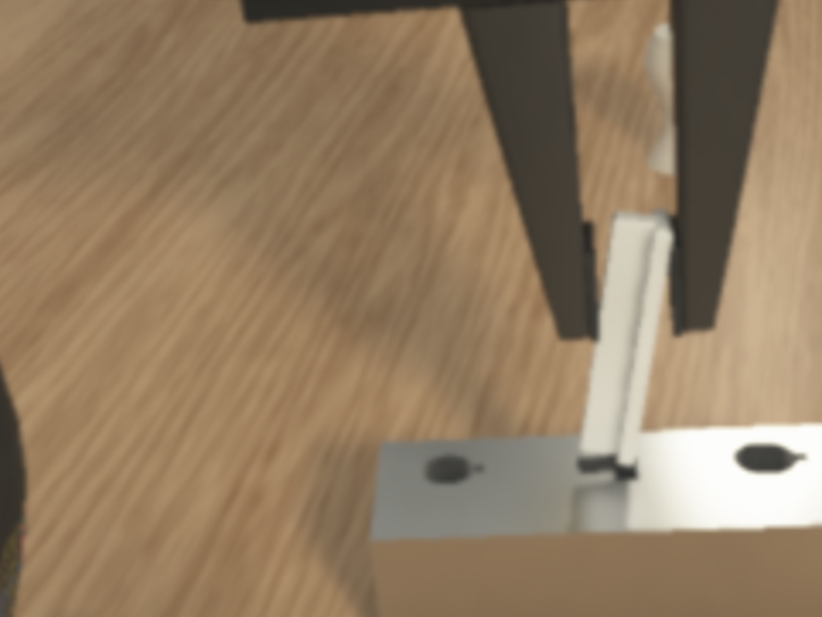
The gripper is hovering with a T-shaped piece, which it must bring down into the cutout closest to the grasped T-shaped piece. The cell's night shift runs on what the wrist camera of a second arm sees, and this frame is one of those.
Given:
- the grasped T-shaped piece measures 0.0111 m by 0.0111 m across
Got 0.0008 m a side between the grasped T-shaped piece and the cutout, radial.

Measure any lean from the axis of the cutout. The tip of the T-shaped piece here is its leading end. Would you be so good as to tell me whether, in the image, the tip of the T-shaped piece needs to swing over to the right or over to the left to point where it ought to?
It needs to swing 8° over to the right.
